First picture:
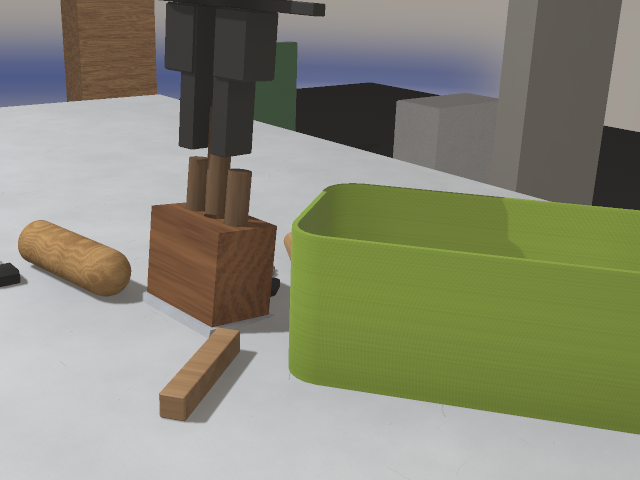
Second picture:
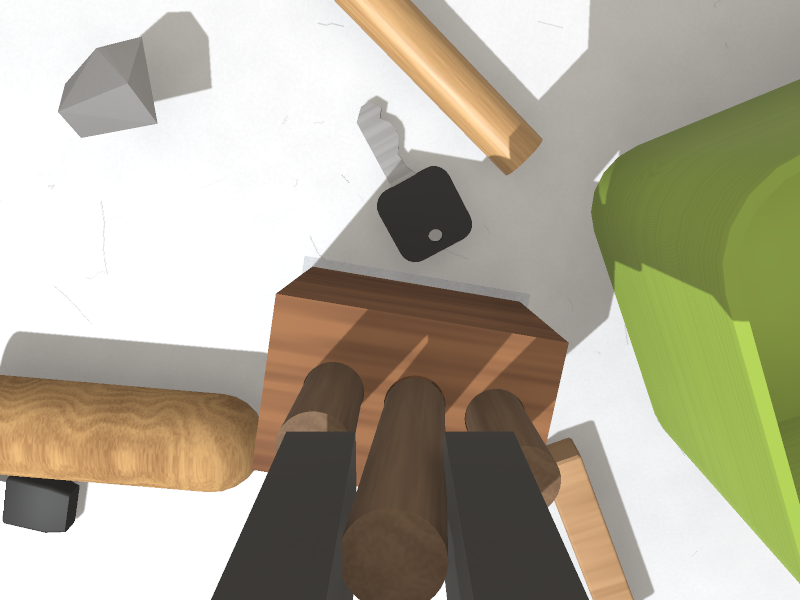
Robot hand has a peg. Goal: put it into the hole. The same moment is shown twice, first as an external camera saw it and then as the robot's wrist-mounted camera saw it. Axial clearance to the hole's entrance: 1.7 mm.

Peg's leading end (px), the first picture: [216, 213]
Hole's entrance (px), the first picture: [216, 216]
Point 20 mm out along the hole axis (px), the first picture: [218, 180]
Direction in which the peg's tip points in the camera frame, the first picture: [-0.07, 0.98, 0.18]
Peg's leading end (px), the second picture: [414, 407]
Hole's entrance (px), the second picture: [414, 405]
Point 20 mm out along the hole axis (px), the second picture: [417, 443]
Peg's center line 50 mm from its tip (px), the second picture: [397, 527]
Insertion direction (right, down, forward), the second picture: [0.00, -0.17, 0.99]
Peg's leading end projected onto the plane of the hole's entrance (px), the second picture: [414, 404]
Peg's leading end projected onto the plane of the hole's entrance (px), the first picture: [216, 216]

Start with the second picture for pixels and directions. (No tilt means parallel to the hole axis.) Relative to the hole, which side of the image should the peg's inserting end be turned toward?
Left

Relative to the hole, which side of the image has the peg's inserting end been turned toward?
Right

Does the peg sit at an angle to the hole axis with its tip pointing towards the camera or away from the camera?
Away

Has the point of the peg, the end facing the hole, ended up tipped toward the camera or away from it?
Away from it

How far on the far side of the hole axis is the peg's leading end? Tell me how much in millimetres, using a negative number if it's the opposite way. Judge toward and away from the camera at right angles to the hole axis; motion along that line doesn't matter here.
0

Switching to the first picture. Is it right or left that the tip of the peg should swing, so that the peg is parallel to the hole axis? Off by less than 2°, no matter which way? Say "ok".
ok
